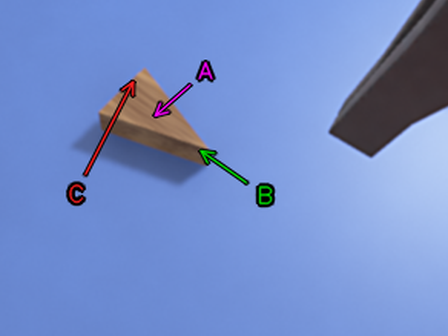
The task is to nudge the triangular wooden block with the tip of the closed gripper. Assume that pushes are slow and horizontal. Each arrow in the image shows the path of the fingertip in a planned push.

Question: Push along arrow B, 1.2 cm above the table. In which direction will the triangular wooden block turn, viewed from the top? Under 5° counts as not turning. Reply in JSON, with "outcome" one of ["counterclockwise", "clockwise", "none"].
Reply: {"outcome": "none"}

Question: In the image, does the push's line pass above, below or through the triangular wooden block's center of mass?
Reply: Through it

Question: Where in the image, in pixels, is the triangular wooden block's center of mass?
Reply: (150, 117)

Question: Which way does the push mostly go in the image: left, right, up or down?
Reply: left

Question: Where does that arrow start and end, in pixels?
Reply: From (246, 182) to (201, 151)
